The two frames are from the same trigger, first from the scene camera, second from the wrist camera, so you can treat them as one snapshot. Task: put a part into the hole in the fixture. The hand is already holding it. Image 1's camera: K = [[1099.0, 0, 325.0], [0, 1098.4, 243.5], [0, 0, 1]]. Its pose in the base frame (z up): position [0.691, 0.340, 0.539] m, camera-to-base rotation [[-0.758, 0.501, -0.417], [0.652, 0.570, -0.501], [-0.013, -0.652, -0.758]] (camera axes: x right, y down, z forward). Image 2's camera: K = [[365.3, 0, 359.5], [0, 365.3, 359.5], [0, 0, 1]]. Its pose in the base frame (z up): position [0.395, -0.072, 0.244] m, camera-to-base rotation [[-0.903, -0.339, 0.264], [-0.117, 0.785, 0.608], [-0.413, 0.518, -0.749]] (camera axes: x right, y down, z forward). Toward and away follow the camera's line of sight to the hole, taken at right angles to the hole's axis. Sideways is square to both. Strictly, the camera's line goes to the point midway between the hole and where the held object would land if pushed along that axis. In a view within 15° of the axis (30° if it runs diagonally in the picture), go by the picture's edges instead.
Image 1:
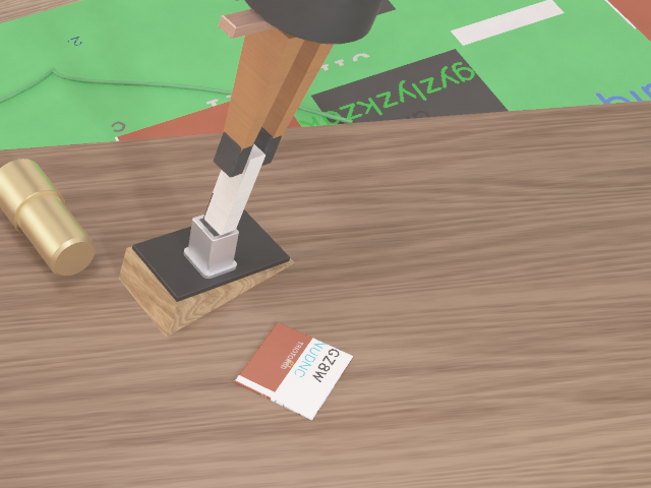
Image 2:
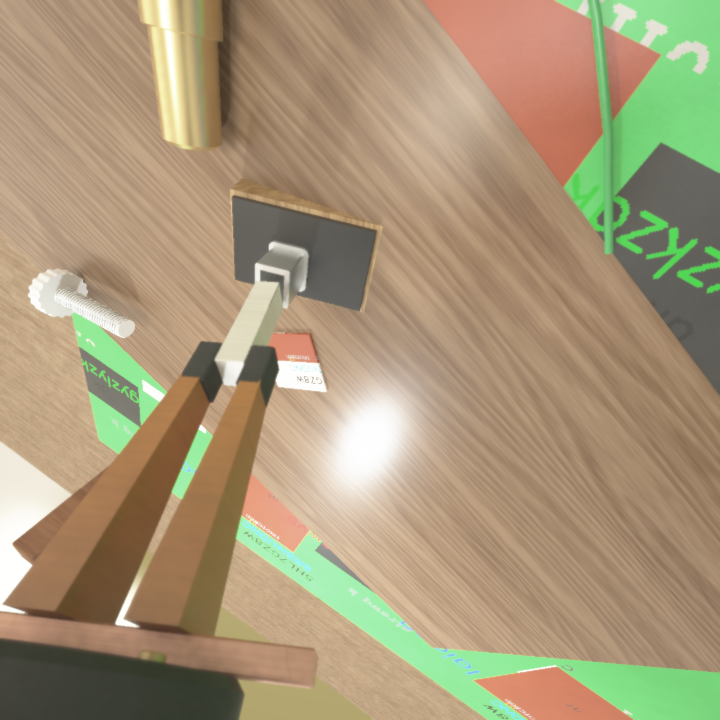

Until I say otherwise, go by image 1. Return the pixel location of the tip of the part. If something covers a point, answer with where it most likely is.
(219, 223)
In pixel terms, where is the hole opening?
(215, 224)
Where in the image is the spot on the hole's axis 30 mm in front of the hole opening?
(223, 179)
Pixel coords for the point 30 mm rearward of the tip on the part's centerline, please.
(235, 181)
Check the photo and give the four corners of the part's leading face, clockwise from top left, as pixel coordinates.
(203, 218), (218, 212), (235, 229), (220, 235)
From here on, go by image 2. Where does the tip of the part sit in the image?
(270, 294)
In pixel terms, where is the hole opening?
(271, 287)
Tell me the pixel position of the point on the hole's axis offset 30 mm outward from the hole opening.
(245, 319)
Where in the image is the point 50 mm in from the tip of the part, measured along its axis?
(235, 370)
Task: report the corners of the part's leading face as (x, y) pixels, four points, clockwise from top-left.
(256, 280), (279, 282), (283, 306), (261, 305)
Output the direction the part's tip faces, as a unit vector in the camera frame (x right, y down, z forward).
[0.09, -0.71, 0.70]
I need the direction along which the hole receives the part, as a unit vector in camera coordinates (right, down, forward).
[0.17, -0.60, 0.78]
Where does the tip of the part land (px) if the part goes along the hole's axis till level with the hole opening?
(272, 291)
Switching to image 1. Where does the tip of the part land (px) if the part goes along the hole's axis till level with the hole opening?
(218, 227)
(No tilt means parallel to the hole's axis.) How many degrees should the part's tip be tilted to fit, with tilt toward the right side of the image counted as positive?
8.8°
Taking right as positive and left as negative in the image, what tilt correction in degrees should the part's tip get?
8.8°
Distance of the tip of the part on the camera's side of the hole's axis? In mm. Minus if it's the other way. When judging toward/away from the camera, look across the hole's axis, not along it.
1.8
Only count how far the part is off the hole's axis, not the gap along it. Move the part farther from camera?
Yes
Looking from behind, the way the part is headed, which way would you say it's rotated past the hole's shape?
Counterclockwise.
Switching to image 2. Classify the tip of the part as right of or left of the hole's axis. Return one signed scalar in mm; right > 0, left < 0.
1.4
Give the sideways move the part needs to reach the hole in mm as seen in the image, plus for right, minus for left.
-1.4 mm
